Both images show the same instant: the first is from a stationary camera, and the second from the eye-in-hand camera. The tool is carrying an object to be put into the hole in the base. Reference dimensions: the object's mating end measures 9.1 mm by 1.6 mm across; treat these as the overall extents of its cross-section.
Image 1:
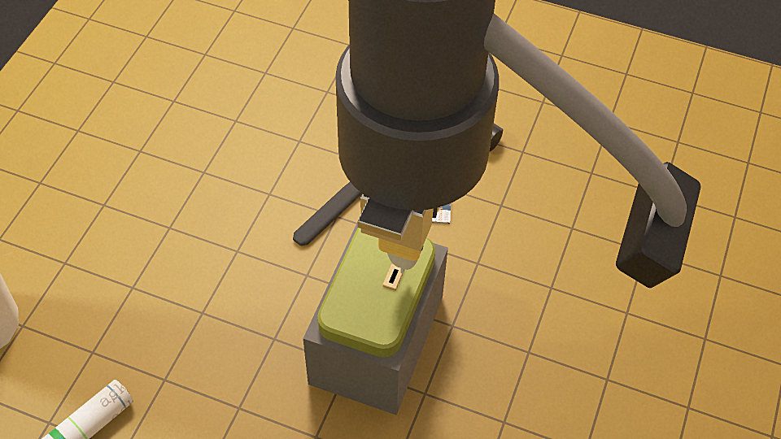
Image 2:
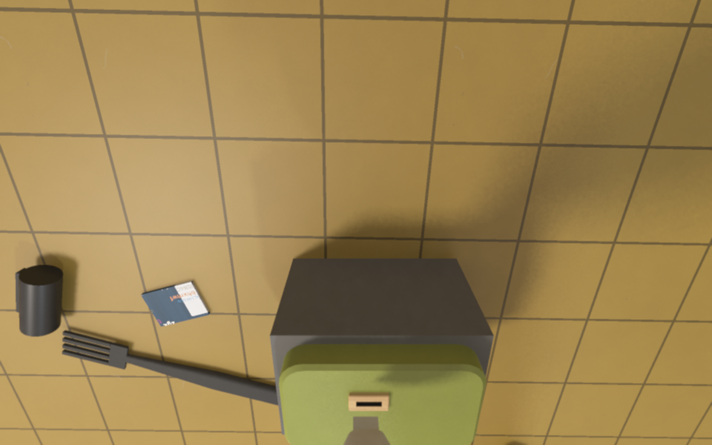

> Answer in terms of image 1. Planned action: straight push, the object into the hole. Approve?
No. Move the object 6.1 mm to the left. Then push it straight in.
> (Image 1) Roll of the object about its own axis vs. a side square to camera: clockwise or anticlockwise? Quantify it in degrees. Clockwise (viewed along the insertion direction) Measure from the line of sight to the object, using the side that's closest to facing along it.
Clockwise, 17°
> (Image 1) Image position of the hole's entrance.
[393, 276]
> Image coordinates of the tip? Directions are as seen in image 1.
[404, 267]
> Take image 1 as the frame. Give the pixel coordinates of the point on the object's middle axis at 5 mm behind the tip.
[404, 263]
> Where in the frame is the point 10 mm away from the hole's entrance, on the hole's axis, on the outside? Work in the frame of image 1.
[394, 267]
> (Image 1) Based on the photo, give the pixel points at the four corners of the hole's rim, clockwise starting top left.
[394, 268], [398, 270], [392, 283], [388, 282]
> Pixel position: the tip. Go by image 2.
[365, 418]
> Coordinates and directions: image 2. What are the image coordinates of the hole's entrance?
[368, 404]
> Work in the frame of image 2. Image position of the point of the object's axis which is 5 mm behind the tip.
[365, 430]
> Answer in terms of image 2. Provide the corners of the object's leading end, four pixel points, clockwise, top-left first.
[353, 416], [377, 416], [377, 419], [353, 419]
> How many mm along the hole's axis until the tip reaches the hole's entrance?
10.6 mm
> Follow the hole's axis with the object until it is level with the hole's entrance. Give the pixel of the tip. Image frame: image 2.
[364, 393]
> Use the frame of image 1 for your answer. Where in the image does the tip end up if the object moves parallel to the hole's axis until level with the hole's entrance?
[403, 277]
